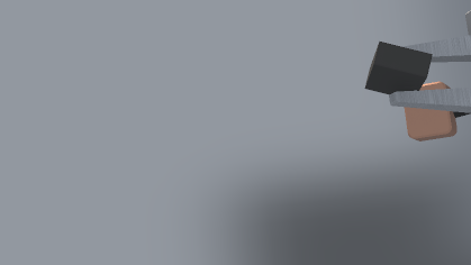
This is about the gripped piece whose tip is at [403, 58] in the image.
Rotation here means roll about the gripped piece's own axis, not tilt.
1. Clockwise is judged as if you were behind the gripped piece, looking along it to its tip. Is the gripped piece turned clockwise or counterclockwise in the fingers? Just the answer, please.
counterclockwise
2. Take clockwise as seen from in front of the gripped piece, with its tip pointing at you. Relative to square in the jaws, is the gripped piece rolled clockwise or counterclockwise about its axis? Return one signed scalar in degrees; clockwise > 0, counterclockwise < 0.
+21
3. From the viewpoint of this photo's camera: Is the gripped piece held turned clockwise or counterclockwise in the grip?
clockwise
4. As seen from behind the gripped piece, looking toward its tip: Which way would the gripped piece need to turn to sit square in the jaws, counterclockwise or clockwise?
clockwise
